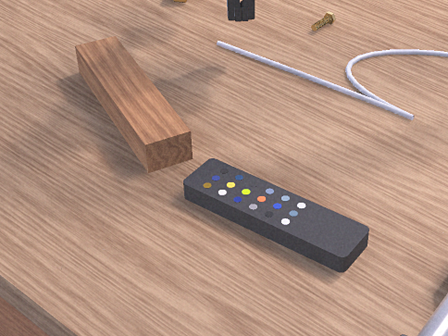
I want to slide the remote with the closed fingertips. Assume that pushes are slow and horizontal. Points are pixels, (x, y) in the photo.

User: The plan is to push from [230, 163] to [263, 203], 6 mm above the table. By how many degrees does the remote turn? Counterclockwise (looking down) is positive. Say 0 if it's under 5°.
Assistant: 19
